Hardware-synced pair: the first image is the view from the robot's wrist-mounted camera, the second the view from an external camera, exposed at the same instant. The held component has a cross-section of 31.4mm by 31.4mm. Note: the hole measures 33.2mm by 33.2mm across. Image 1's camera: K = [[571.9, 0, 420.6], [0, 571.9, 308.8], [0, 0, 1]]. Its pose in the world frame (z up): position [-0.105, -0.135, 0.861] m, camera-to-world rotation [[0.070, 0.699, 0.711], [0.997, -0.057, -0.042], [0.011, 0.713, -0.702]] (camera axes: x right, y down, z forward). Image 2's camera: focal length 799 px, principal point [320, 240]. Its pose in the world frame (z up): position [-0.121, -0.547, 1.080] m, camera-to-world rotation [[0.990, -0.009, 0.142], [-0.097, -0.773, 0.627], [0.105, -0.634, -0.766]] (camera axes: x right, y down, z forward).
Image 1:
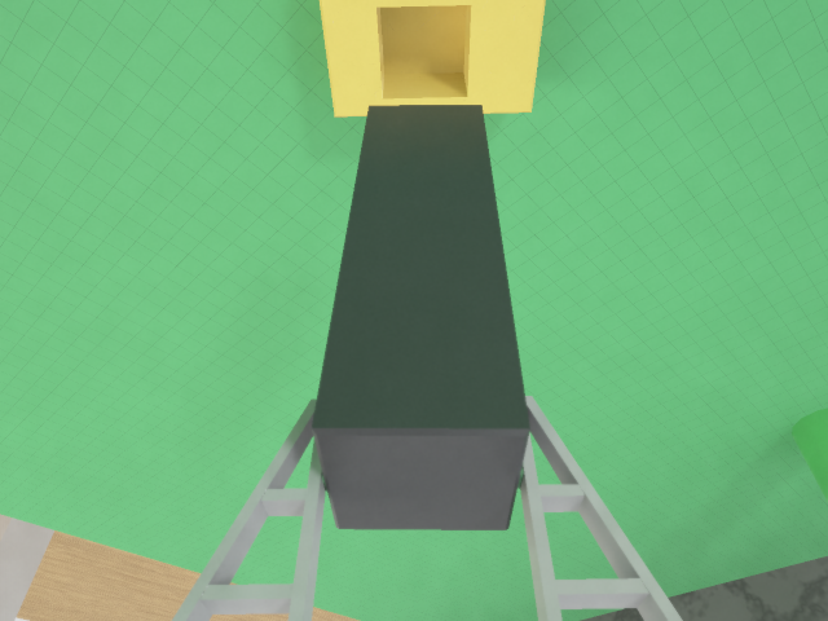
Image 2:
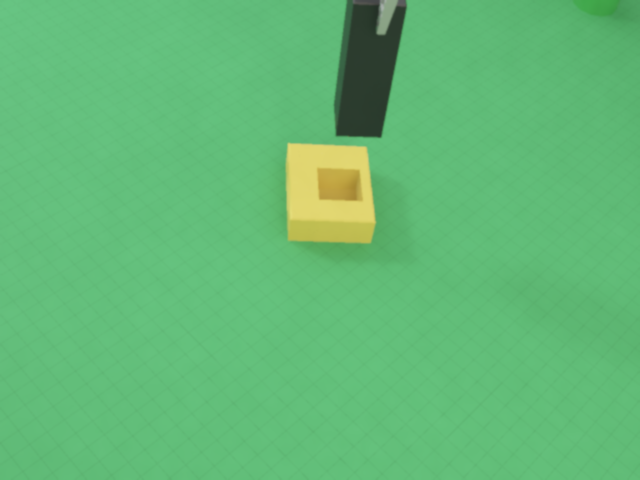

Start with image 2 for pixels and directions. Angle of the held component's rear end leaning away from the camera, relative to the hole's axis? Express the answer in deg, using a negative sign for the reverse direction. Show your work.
If it were straight, the held component would be seen about 49° from end-on
It's seen about 47° from end-on
Its rear end leans 49 - 47 = 2° toward the camera, so its tip points away from the camera
Answer: -2

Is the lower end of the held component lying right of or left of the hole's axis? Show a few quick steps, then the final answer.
Tip at [357, 121], hole at [339, 184]
Gap along the axis ≈ 64.0 mm
Pushed straight in, it lands at [345, 185]
Its miss has a component of 5.5 px right
Scale that way ≈ 1.32 px/mm
Offset = 5.5 / 1.32 = 4.2 mm
Answer: right

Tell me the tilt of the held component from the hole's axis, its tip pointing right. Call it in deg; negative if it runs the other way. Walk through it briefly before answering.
Tip at [357, 121]
50 mm back along its center line: [366, 65]
If it were straight, that would be at [367, 64]
The difference has a component of 1.6 px left
At about 1.55 px/mm, that's 1.6 / 1.55 = 1.0 mm
Its rear end leans asin(1.0 / 50) = 1° that way, so its tip points right
Answer: +1
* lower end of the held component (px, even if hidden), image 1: [425, 155]
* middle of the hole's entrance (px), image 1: [424, 54]
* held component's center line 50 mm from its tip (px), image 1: [424, 261]
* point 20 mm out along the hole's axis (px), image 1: [425, 77]
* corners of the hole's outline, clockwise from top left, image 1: [376, 7], [471, 5], [467, 96], [382, 98]
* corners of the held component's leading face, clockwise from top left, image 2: [334, 106], [376, 107], [380, 137], [336, 136]
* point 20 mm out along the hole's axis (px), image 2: [343, 165]
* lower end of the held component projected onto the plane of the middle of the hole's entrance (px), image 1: [422, 65]
